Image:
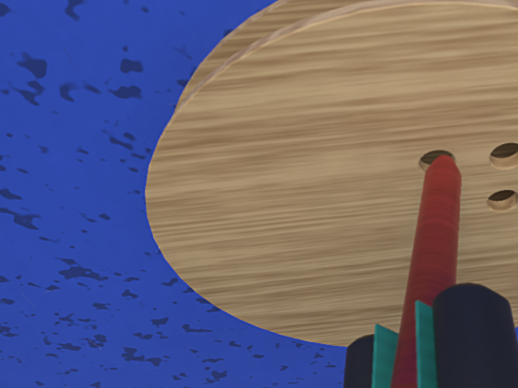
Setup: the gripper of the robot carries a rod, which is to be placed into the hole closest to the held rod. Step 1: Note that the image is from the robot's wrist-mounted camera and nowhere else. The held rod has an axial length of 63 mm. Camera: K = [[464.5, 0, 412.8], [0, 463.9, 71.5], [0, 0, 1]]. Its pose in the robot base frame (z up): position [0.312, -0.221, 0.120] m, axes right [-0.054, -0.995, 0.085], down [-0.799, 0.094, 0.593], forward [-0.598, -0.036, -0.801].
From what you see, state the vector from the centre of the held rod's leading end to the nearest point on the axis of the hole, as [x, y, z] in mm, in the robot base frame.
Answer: [-3.0, 1.8, 0.0]
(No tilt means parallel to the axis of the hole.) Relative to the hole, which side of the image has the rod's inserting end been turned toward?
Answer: Right
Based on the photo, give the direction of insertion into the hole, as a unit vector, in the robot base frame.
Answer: [0.00, 0.00, -1.00]
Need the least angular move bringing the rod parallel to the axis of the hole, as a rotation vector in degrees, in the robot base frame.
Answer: [12, -11, 0]
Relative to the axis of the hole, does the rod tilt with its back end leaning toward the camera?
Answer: Yes
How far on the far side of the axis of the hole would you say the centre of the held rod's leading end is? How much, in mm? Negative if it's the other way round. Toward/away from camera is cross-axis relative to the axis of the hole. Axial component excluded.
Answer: -2.8
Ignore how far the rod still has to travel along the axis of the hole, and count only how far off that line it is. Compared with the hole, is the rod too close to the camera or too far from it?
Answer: Too close
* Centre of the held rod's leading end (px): [444, 163]
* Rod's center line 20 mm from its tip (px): [439, 213]
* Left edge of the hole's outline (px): [419, 166]
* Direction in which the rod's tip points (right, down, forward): [0.13, -0.44, 0.89]
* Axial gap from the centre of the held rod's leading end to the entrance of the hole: 2.9 mm
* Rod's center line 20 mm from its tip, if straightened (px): [455, 223]
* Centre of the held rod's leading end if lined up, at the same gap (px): [438, 171]
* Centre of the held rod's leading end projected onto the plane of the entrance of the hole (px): [443, 156]
